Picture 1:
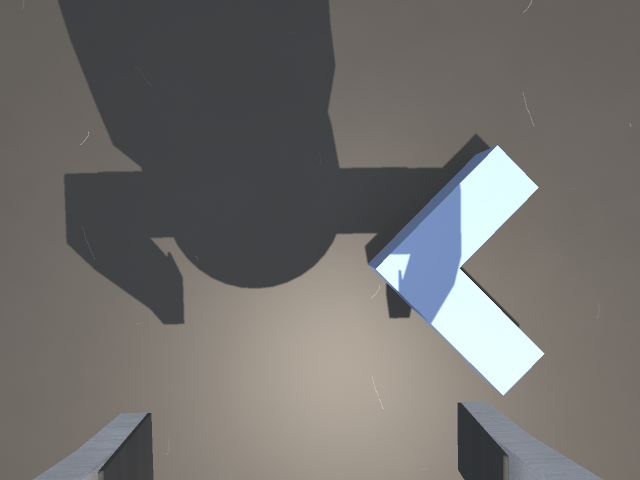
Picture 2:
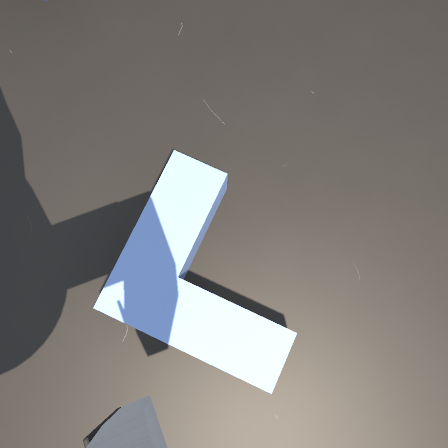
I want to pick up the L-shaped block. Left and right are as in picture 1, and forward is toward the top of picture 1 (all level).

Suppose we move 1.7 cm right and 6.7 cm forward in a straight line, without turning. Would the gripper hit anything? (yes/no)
no
